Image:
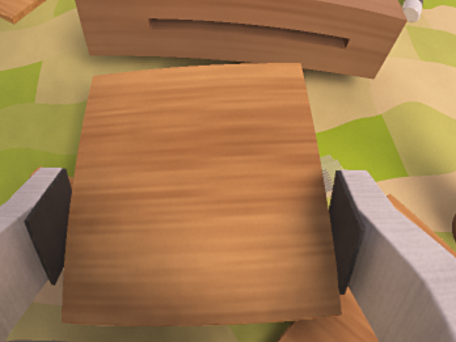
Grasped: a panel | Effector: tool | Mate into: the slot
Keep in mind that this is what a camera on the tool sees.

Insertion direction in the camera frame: [0.02, -0.91, 0.42]
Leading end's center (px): [195, 70]
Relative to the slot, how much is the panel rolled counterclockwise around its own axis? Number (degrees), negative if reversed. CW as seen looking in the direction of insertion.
6
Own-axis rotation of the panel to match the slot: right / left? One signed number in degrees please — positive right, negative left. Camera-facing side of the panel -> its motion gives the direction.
6
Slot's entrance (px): [251, 30]
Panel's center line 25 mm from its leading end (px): [194, 134]
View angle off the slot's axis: 39 degrees
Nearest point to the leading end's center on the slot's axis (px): [251, 59]
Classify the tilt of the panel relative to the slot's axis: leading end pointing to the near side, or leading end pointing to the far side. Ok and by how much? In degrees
1 degree to the near side
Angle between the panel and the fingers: 33 degrees
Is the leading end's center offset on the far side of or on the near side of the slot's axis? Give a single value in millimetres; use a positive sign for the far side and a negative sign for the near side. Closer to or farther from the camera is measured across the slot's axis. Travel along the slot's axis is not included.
6
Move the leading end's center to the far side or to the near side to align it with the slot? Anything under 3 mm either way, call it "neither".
Near side
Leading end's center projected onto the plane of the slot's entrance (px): [198, 40]
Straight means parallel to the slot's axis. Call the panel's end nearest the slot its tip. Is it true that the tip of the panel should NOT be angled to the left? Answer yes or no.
yes
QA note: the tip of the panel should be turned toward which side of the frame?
Right
